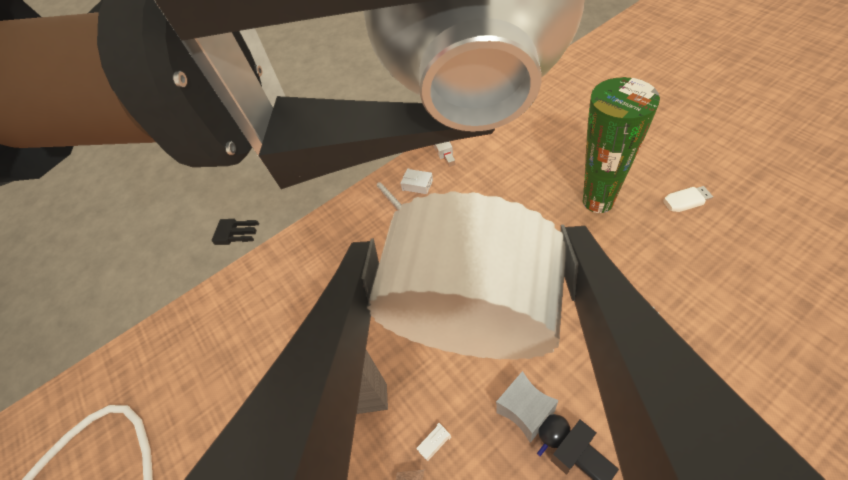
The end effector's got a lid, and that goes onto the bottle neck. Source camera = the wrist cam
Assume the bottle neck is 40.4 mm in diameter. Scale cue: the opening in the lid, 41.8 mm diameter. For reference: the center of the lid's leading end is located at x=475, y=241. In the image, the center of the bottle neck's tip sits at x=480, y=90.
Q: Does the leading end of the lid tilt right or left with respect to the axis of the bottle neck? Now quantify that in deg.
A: Right, 13°
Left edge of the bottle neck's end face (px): x=422, y=98
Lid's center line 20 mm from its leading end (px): x=463, y=310
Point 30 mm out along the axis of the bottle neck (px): x=487, y=161
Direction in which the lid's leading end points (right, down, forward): [0.21, -0.86, 0.46]
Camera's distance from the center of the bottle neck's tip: 16.2 cm
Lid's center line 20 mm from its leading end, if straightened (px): x=480, y=311
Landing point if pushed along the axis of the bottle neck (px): x=464, y=92
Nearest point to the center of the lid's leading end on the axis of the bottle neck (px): x=495, y=240
